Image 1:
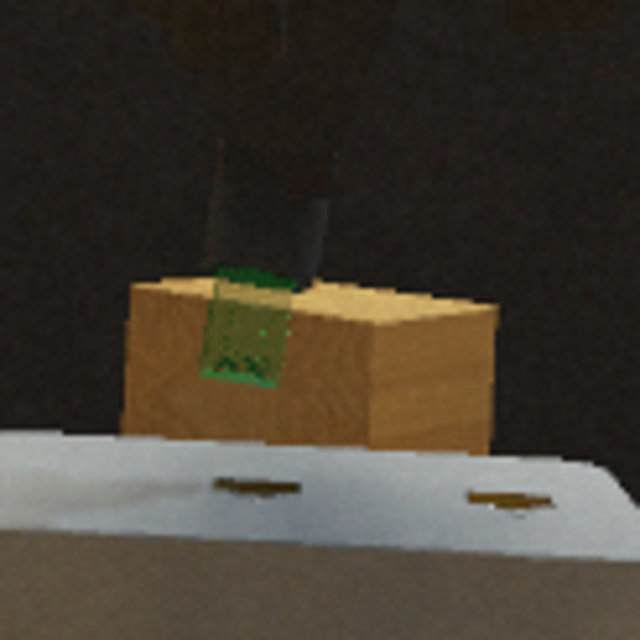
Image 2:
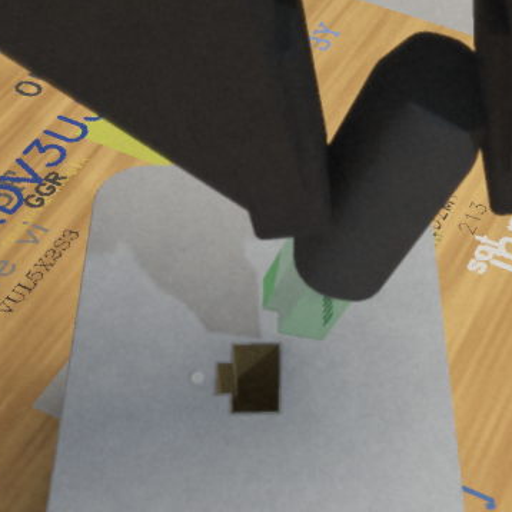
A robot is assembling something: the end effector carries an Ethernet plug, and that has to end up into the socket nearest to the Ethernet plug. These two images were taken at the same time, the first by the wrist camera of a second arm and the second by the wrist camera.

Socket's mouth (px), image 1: (256, 486)
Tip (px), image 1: (238, 379)
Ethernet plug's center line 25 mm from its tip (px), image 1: (268, 213)
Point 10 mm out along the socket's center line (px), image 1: (259, 414)
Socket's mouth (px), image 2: (255, 377)
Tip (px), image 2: (300, 301)
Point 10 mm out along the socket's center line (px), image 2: (252, 337)
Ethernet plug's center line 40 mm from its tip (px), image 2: (414, 128)
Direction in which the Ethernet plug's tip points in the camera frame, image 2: [-0.37, 0.54, 0.76]
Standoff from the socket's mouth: 13.5 mm
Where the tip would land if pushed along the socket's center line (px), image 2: (301, 356)
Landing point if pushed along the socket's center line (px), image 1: (233, 474)
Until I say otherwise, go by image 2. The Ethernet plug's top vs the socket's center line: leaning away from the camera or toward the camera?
Toward
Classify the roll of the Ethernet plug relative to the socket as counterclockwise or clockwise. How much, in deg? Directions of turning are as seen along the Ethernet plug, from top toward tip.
0 degrees
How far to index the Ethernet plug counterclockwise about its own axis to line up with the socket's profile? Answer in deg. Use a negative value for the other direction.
0
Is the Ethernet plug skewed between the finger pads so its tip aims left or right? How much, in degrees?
Left, 27 degrees
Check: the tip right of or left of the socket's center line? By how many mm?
Right, 6.9 mm
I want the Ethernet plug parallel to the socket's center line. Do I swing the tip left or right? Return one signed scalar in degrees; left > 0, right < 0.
-19
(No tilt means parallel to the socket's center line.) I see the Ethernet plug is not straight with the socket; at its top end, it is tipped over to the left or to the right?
It is tipped to the right.
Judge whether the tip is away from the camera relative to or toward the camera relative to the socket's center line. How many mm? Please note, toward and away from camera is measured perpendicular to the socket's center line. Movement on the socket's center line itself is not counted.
Away, 3.2 mm
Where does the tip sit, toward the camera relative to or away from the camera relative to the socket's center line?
Away
